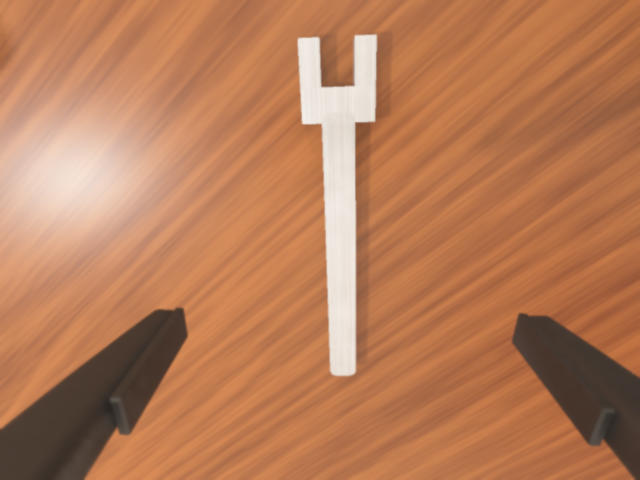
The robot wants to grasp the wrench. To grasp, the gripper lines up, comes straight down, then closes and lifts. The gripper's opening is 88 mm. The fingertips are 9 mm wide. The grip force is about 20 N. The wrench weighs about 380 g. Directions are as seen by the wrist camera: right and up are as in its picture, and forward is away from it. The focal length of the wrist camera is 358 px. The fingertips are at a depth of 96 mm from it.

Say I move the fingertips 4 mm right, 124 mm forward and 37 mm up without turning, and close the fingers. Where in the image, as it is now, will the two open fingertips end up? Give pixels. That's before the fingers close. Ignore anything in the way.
[267, 215] and [410, 216]

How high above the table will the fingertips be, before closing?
7 mm

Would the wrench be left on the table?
No

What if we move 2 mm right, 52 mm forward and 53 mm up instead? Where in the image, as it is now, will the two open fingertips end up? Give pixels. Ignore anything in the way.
[237, 165] and [450, 166]

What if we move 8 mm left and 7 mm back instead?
[146, 327] and [498, 333]
